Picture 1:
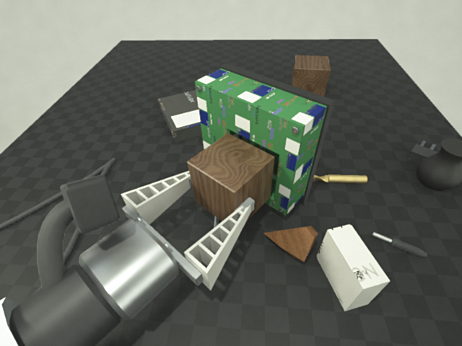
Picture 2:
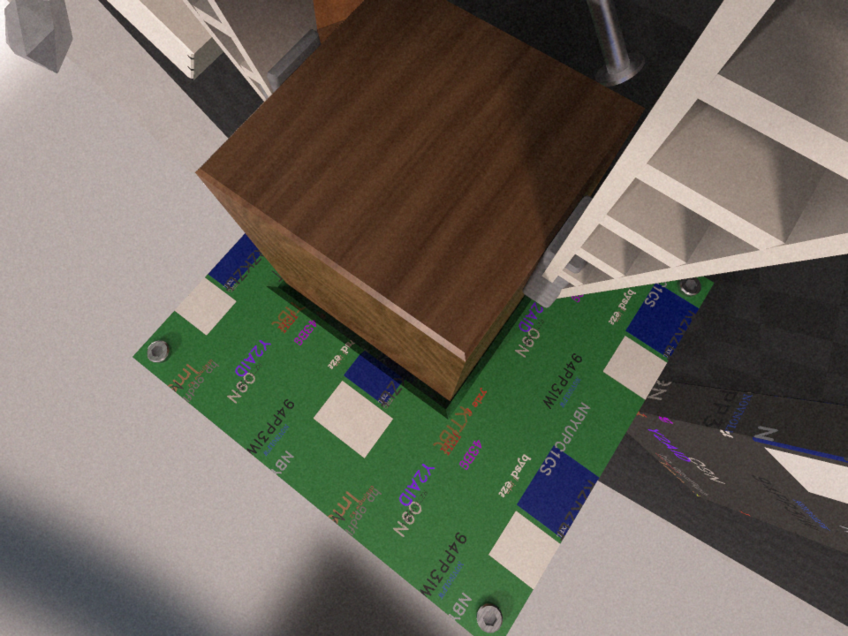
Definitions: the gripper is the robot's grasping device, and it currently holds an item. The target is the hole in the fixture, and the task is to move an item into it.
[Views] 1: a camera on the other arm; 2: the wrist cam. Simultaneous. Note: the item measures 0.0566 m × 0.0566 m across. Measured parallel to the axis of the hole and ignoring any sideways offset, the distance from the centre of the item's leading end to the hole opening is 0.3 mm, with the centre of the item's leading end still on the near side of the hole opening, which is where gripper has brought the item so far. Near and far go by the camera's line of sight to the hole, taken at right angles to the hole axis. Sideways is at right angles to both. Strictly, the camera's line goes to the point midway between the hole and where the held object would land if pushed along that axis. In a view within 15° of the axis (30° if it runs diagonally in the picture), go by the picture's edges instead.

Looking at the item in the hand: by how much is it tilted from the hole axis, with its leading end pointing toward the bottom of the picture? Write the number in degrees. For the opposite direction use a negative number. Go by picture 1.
0
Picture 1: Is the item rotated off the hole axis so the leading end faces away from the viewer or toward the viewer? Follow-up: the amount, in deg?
0°
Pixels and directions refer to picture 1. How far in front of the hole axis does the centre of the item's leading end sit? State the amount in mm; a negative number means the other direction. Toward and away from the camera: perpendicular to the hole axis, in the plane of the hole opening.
-1.1
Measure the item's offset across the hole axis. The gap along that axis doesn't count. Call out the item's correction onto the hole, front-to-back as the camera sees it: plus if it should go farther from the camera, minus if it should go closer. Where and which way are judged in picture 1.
-1.1 mm
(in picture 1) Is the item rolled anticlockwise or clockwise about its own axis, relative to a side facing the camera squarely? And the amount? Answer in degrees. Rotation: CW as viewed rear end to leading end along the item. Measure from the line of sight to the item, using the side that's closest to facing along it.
Anticlockwise, 33°
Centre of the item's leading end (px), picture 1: [249, 165]
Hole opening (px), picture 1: [251, 165]
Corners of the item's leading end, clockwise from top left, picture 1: [228, 133], [274, 156], [270, 196], [230, 172]
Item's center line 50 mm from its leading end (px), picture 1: [216, 194]
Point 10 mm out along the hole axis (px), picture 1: [244, 170]
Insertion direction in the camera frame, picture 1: [0.67, -0.55, 0.50]
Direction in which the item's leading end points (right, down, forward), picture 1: [0.66, -0.55, 0.51]
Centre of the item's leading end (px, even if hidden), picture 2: [425, 262]
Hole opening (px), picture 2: [421, 262]
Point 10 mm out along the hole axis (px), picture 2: [421, 248]
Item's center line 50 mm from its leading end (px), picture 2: [424, 156]
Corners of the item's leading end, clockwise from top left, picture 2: [406, 148], [557, 242], [449, 396], [291, 283]
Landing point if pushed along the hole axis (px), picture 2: [425, 263]
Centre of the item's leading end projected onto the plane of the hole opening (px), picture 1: [250, 165]
